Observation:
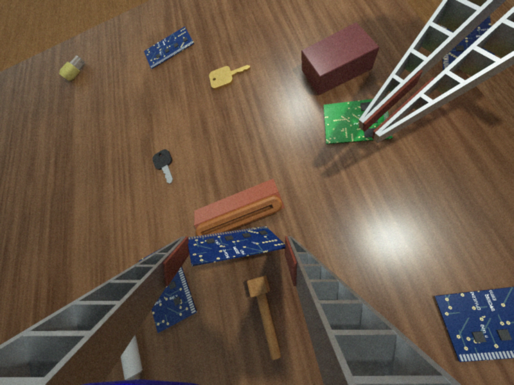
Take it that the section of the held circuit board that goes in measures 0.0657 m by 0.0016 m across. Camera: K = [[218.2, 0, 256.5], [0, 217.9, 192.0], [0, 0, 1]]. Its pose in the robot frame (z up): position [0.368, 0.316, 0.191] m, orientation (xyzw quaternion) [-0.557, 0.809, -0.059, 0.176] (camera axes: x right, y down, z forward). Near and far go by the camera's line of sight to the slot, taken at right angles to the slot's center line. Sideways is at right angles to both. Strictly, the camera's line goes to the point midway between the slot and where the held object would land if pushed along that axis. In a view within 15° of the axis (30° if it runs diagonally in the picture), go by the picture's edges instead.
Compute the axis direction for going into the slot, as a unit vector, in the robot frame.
[0.51, 0.00, -0.86]

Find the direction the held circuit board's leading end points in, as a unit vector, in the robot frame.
[0.64, 0.34, -0.69]

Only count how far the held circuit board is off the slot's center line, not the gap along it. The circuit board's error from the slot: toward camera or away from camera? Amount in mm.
Away from camera, 7.2 mm.

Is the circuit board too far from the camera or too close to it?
Too far from the camera, by 7.2 mm.

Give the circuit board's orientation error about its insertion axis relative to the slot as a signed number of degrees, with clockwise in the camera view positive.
22.8°

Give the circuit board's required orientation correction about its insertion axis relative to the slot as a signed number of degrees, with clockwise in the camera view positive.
-22.8°

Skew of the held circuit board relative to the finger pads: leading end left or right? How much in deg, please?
Left, 21.2 degrees

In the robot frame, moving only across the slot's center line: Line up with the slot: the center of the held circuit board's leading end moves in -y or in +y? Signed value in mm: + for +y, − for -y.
-6.6

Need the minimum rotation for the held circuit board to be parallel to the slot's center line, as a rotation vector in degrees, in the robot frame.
[-17, 12, -10]

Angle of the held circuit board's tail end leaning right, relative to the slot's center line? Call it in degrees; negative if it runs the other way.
22.4

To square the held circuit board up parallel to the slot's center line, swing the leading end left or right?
Right

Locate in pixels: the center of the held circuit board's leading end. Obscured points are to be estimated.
[228, 232]

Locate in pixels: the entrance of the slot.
[236, 220]

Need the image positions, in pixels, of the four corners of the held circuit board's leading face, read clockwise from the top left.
[188, 237], [264, 226], [264, 227], [188, 239]

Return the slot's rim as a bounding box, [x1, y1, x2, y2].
[200, 204, 273, 236]

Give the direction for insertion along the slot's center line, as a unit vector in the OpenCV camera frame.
[0.03, -0.19, 0.98]

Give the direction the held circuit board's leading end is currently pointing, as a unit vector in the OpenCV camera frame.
[-0.36, -0.24, 0.90]

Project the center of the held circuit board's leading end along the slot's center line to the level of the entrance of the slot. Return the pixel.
[231, 226]

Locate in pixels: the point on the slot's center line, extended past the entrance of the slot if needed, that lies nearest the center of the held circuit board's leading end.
[234, 225]
